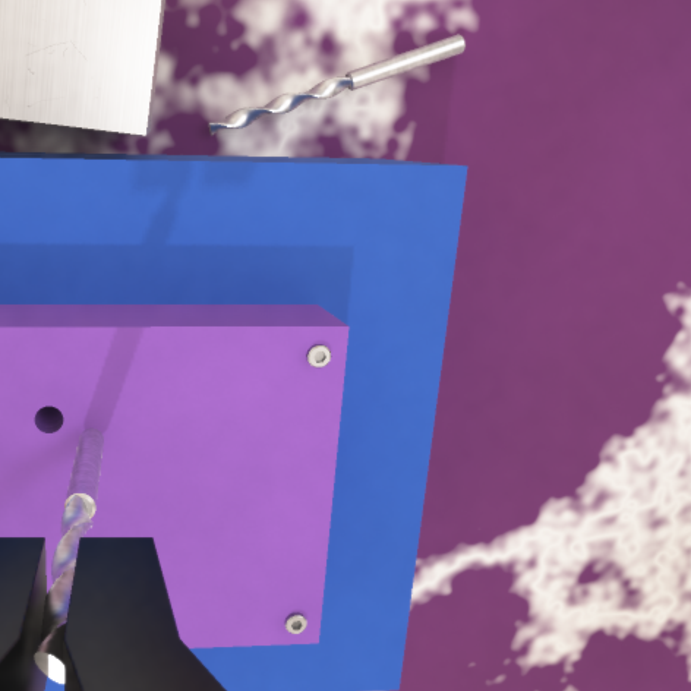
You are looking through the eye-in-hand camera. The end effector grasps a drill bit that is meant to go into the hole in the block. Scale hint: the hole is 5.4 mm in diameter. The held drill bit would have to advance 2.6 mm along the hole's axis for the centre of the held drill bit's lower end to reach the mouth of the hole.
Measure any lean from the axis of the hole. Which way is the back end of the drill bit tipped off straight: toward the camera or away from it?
The back end is tipped toward the camera.
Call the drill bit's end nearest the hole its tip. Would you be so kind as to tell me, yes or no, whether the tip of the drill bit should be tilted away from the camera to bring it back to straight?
No
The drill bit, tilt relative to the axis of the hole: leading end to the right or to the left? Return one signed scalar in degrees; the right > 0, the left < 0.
4.8
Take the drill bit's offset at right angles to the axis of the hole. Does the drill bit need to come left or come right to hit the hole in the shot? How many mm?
Left, 7.9 mm
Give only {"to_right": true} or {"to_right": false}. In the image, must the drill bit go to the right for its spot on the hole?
{"to_right": false}
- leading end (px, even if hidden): x=91, y=439
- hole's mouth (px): x=49, y=419
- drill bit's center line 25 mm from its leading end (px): x=82, y=495
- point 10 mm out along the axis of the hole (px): x=47, y=440
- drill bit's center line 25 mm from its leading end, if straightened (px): x=95, y=502
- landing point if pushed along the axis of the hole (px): x=91, y=434
